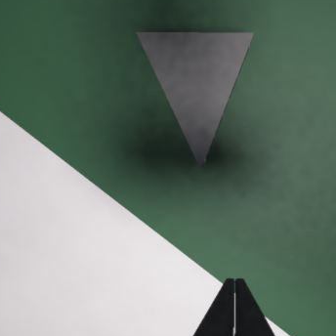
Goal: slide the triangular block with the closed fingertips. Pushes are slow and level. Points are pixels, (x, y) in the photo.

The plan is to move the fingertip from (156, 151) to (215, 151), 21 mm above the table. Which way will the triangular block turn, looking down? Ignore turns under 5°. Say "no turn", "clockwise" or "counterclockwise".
counterclockwise
